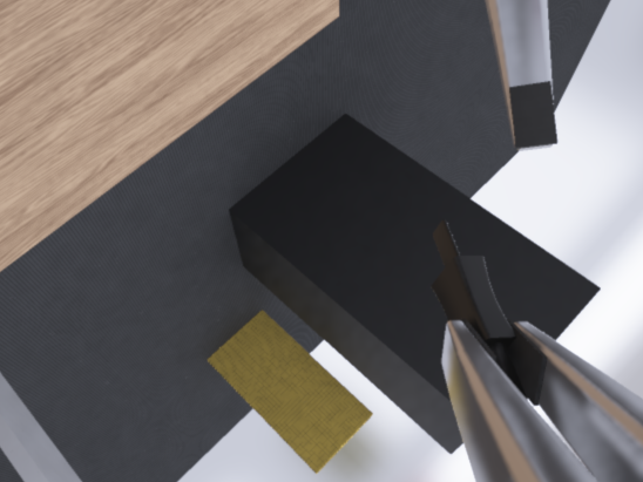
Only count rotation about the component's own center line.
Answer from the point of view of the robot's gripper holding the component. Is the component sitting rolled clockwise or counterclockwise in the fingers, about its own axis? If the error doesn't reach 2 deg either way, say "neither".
clockwise
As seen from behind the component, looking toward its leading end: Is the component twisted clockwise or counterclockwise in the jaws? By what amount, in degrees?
10.5 deg clockwise
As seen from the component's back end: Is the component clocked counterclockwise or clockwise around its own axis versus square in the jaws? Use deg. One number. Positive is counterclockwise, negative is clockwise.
-10.5
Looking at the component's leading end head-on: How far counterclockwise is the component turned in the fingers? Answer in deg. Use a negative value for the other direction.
10.5
